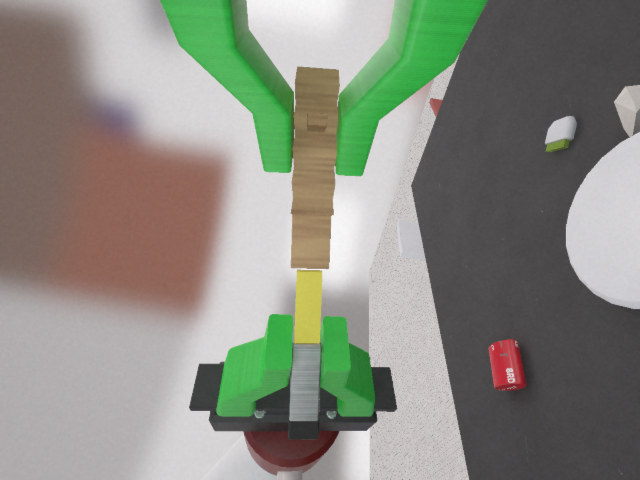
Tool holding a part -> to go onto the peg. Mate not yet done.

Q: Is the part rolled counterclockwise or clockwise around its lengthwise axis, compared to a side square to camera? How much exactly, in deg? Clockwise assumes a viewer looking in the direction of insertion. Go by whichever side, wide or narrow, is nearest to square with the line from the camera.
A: counterclockwise, 3 degrees

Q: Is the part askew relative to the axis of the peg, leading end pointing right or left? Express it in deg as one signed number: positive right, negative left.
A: 0

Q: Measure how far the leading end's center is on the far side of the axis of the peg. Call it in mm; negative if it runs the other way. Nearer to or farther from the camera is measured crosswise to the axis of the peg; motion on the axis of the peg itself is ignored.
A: -0.1

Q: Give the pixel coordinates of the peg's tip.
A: (309, 270)

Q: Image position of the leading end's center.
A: (309, 267)

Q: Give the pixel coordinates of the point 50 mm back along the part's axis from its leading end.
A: (315, 125)

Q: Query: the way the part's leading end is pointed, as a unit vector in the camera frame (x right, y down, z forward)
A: [-0.04, 1.00, 0.09]

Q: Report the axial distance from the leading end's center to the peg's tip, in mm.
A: 1.0 mm

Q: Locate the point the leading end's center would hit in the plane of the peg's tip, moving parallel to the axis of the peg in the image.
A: (309, 270)

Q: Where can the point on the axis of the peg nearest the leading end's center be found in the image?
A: (309, 267)

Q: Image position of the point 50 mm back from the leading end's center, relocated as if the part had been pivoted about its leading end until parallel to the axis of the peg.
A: (315, 125)
